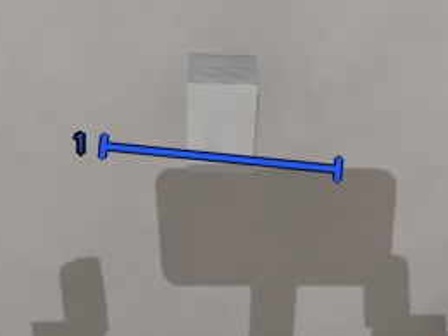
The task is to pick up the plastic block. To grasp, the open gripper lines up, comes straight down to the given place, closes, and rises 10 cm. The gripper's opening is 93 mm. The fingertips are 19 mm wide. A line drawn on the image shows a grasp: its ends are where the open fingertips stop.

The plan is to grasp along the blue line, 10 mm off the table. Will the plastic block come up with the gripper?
Yes.
